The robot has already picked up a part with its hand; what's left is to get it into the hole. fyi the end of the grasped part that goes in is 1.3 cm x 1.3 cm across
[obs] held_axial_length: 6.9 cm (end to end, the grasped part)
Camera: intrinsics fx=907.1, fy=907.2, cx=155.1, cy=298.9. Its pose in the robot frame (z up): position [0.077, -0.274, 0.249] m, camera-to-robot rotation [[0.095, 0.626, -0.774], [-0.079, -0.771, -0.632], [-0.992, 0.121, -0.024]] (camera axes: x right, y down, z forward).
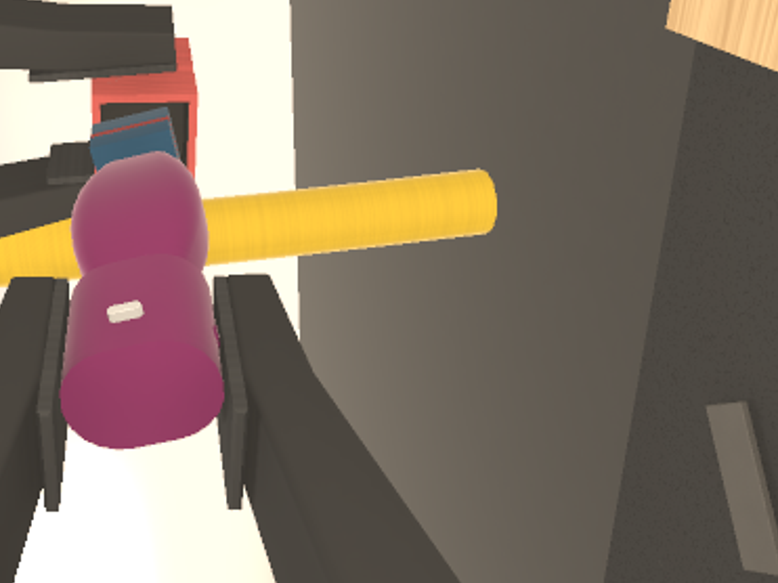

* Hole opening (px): (144, 142)
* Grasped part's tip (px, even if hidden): (139, 149)
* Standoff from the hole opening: 5.4 mm
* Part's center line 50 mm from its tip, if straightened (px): (150, 345)
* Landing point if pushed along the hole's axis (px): (138, 133)
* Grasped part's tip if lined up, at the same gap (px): (145, 157)
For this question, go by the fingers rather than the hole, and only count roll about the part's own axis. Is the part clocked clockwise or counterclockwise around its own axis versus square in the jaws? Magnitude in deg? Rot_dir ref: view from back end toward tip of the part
Counterclockwise, 14°
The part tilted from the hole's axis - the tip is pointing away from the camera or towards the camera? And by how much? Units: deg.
Away, 8°
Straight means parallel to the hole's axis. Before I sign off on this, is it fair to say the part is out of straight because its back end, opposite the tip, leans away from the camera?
No
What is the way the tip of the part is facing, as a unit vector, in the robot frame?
[-0.99, -0.14, -0.06]
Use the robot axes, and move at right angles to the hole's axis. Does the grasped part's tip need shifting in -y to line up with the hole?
Yes
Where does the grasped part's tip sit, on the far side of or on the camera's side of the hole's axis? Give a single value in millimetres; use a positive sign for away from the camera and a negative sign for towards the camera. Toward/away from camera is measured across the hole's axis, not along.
-1.7
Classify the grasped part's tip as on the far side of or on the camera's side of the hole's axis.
Camera's side
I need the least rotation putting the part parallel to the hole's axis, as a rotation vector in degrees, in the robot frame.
[0, 1, -8]
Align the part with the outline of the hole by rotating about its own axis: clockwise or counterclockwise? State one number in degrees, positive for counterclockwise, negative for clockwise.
-14
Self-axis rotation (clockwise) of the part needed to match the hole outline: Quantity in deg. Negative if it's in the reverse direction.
14
